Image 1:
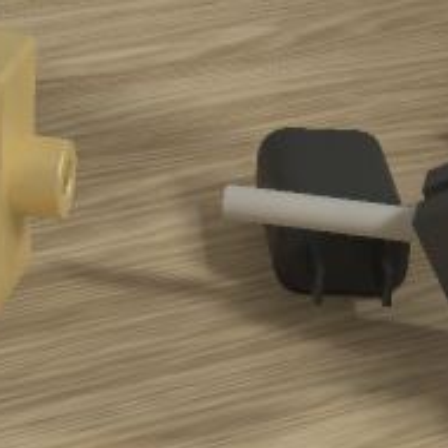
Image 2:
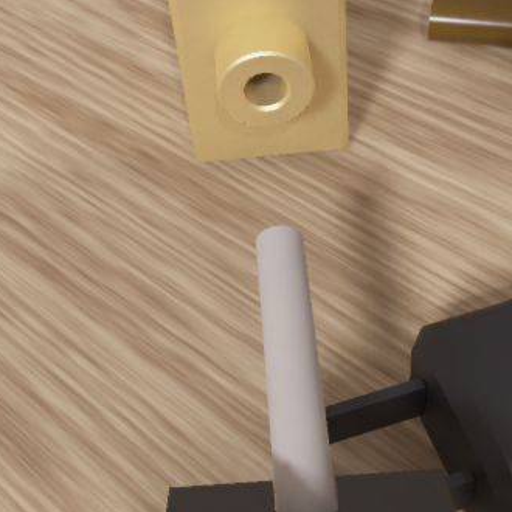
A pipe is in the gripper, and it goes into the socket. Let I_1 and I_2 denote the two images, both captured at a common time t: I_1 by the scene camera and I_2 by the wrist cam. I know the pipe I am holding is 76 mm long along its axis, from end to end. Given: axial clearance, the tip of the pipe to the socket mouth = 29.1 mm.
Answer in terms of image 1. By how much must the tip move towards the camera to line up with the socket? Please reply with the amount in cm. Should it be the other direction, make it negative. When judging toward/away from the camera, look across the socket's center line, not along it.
-0.01

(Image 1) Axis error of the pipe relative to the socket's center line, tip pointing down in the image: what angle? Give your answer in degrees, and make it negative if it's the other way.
0
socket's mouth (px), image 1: (67, 180)
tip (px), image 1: (225, 201)
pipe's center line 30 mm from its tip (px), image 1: (390, 222)
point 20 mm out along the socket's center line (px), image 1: (176, 194)
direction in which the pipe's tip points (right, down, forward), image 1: [-0.99, -0.14, 0.09]
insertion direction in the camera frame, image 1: [-0.99, -0.14, 0.09]
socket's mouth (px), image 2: (265, 92)
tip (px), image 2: (279, 241)
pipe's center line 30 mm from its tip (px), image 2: (301, 461)
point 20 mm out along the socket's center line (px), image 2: (275, 189)
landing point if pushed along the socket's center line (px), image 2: (264, 91)
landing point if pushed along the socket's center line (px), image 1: (67, 180)

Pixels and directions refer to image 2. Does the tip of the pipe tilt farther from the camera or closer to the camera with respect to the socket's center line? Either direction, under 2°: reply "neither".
neither

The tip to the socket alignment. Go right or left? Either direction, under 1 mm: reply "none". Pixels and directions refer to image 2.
none
